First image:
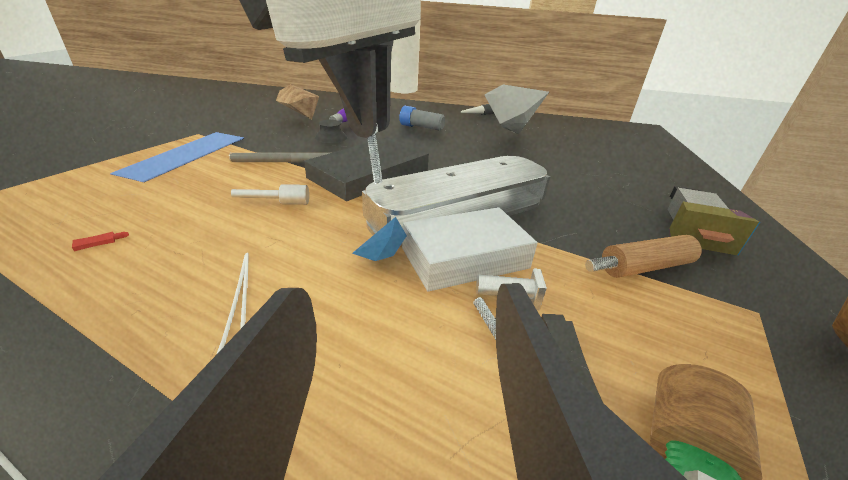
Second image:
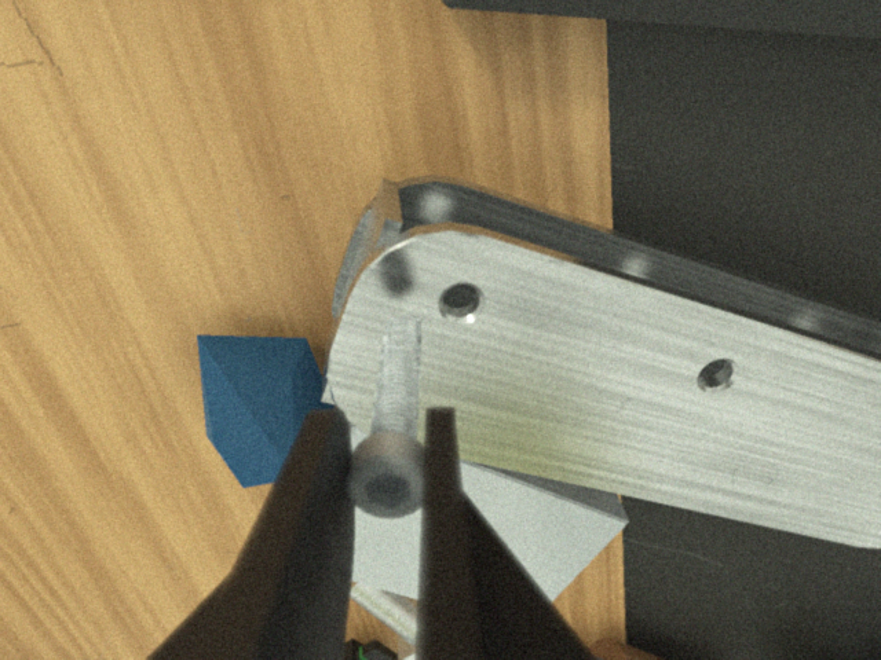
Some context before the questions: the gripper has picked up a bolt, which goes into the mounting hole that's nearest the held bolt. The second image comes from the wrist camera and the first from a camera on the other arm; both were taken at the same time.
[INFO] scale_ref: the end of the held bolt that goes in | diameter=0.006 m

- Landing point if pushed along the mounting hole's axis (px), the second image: (401, 304)

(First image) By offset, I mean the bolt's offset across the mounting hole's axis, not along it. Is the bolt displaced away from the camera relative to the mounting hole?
No
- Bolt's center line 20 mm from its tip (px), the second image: (397, 392)
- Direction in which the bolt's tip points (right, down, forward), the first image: [0.06, 0.81, 0.59]
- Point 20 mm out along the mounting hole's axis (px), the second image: (478, 368)
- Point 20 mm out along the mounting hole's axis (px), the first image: (389, 160)

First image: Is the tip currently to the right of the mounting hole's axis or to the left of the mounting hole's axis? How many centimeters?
0.75 cm left
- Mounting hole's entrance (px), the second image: (461, 303)
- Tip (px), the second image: (403, 326)
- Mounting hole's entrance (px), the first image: (389, 186)
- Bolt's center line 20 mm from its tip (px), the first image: (374, 154)
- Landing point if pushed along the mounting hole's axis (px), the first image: (378, 191)
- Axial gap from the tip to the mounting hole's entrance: 0.73 cm
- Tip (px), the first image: (378, 181)
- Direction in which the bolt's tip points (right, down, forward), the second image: [0.01, -0.45, 0.89]

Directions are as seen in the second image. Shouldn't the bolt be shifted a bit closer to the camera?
No

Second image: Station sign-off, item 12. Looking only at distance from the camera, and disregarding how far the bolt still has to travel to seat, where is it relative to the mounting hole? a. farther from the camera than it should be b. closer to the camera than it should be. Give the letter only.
b

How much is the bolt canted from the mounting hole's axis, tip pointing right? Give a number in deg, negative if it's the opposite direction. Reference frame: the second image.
4.8

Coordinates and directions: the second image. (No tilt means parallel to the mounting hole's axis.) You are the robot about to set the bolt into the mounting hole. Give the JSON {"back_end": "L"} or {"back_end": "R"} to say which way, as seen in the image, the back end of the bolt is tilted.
{"back_end": "L"}
